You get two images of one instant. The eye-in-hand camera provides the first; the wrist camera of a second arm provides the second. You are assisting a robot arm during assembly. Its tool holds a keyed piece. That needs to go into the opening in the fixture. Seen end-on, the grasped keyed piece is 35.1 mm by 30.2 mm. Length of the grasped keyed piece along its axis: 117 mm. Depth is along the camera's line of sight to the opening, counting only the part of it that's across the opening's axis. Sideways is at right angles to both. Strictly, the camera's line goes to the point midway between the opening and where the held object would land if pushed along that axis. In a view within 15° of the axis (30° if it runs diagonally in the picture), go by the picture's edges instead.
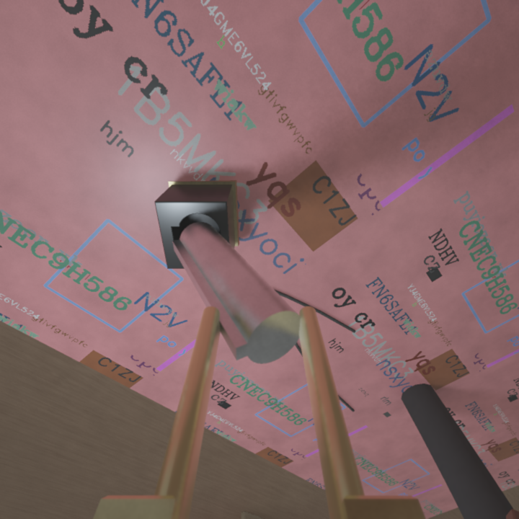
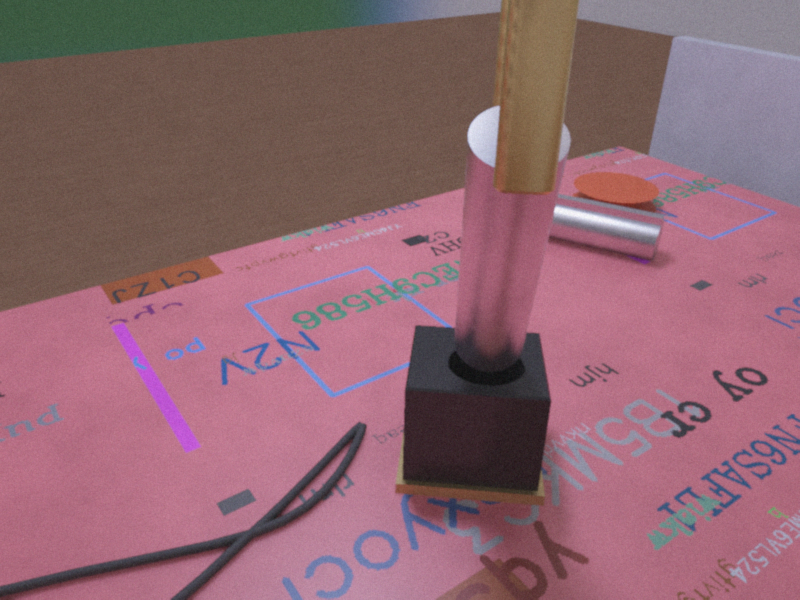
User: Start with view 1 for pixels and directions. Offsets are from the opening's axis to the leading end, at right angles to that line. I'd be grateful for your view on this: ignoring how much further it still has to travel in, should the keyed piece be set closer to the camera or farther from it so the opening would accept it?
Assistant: farther

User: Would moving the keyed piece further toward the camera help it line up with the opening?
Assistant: No

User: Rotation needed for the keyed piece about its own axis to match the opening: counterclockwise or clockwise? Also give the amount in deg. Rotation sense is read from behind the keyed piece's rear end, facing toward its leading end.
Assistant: 0 deg

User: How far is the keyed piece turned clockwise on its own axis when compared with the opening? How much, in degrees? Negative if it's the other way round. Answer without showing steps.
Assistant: 0

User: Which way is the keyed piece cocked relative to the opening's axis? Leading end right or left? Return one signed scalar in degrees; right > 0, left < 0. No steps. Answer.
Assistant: -25

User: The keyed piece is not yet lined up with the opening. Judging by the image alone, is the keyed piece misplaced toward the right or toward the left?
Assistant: Toward the right

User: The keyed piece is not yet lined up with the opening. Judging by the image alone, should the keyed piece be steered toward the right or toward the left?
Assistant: Toward the left
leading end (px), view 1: (199, 240)
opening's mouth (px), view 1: (199, 233)
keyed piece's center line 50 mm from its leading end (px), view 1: (222, 270)
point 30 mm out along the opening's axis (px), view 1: (191, 250)
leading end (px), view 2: (488, 341)
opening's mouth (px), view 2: (486, 363)
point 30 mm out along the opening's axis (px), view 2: (491, 304)
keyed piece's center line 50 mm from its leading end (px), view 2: (498, 272)
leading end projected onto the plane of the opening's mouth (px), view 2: (486, 366)
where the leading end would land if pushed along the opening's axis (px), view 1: (201, 233)
